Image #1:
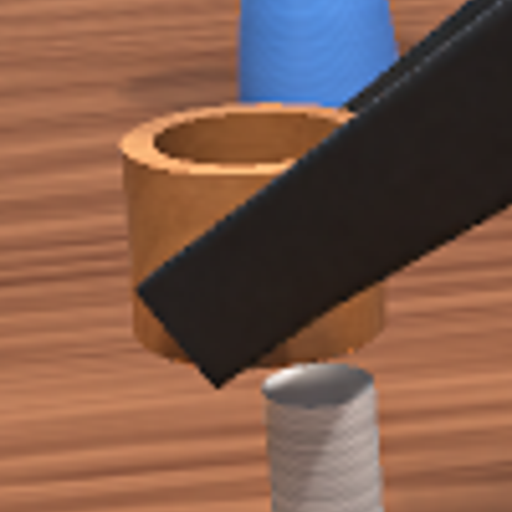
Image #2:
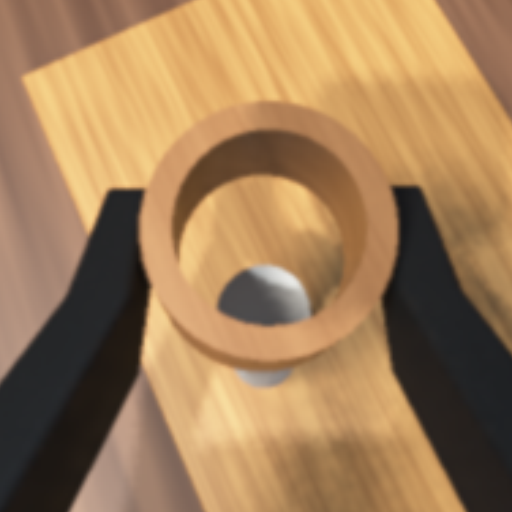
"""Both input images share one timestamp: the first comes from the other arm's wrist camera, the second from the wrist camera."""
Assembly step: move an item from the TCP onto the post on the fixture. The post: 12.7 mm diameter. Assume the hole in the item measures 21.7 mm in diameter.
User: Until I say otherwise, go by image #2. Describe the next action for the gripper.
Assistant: Tilt the item's rear end 2 deg left, pivoting on its bottom. Shift the item 6.3 mm toward the bottom of the picture. Then slide it straight on.
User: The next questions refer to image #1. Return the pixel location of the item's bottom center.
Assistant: (261, 325)
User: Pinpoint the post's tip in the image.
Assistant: (318, 385)
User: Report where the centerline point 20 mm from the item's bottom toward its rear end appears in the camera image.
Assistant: (252, 154)
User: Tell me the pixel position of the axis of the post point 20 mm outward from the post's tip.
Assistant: (305, 218)
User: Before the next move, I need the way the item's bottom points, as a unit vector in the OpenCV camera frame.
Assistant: [0.03, 0.94, 0.34]
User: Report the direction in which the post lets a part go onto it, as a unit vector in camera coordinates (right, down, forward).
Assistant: [0.05, 0.93, 0.37]
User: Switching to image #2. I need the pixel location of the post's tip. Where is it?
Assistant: (263, 313)
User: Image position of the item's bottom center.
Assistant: (262, 256)
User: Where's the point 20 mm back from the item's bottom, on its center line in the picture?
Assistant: (269, 227)
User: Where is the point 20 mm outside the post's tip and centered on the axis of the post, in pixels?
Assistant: (262, 291)
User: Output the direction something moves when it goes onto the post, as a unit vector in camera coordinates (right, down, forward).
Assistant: [-0.02, 0.42, 0.91]
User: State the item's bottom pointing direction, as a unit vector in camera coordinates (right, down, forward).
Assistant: [-0.06, 0.40, 0.91]
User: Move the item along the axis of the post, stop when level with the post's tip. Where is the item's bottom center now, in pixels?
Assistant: (262, 265)
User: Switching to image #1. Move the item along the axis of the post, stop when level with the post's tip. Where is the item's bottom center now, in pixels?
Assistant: (265, 381)
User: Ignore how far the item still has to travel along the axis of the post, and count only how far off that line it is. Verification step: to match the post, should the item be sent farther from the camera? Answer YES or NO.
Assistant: NO
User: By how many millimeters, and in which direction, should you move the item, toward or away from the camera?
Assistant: 2.2 mm toward the camera
